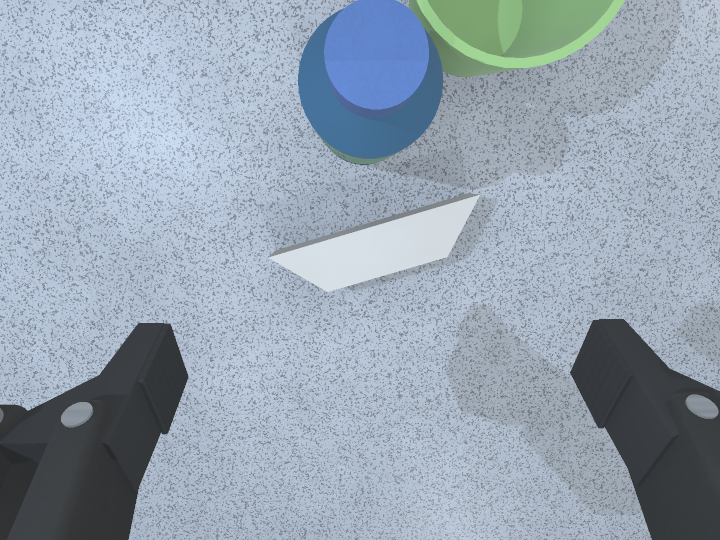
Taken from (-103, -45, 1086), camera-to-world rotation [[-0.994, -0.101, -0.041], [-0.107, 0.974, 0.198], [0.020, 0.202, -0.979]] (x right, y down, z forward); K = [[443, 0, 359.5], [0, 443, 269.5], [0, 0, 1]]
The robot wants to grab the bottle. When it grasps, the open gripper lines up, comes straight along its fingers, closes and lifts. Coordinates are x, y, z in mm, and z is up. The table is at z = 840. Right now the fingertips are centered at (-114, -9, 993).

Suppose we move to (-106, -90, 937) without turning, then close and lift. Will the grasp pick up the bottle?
Yes.
